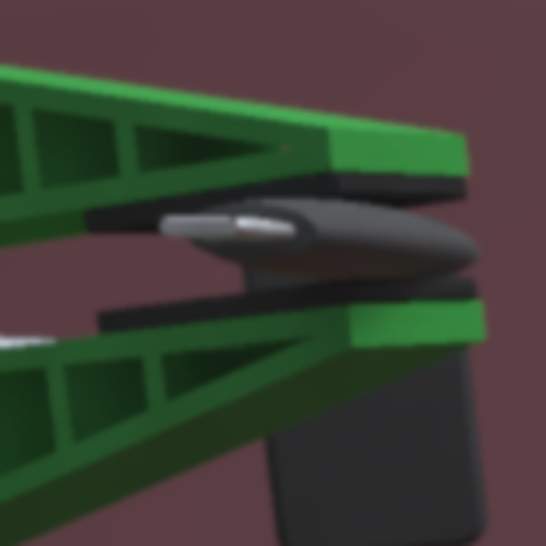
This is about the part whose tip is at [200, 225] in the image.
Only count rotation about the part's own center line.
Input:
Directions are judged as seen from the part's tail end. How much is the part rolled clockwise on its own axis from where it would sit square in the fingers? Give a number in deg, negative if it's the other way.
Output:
-6

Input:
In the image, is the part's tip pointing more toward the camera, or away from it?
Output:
Toward
